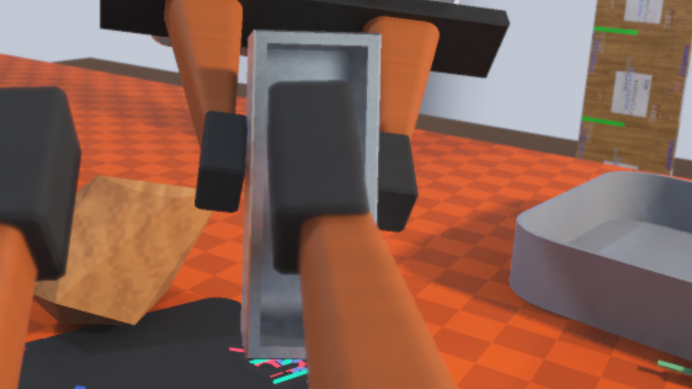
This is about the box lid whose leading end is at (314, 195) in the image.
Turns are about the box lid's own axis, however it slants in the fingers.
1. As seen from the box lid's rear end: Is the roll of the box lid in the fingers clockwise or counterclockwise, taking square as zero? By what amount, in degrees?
Clockwise, 6°
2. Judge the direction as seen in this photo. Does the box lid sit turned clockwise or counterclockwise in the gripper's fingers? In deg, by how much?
Counterclockwise, 6°
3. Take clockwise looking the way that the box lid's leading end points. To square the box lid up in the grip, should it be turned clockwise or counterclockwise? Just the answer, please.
Counterclockwise
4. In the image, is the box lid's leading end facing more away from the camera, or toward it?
Toward
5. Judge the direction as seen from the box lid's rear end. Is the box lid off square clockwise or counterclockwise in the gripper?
Clockwise
